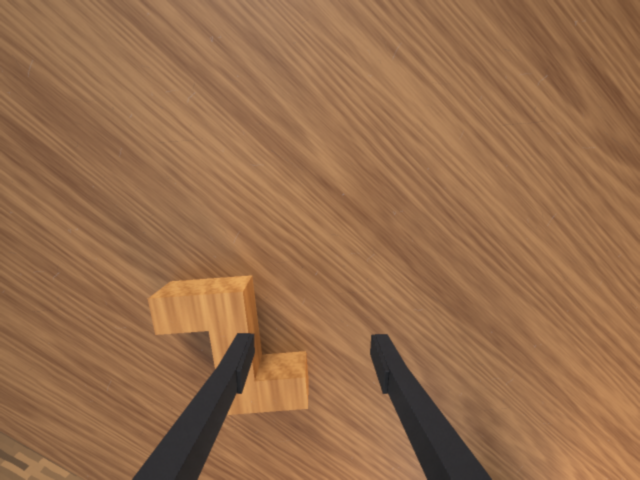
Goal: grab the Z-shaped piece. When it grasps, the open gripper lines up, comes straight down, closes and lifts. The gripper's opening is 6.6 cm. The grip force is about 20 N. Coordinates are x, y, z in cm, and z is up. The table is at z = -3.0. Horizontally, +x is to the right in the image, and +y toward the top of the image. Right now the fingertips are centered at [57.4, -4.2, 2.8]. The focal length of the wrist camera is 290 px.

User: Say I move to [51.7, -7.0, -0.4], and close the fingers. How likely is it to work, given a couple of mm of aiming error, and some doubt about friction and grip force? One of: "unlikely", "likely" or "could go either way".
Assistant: likely

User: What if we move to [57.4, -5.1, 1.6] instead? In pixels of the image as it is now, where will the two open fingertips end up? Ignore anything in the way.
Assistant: [259, 345] and [365, 345]

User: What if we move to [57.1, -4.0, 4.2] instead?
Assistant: [244, 355] and [370, 356]

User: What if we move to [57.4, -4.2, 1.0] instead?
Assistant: [260, 326] and [364, 327]

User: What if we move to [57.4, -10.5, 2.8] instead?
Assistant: [259, 435] and [366, 434]

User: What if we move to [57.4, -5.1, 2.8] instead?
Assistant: [255, 357] and [369, 357]

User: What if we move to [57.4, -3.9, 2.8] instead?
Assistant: [254, 338] and [370, 339]

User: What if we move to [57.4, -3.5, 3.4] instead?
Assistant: [252, 338] and [373, 339]
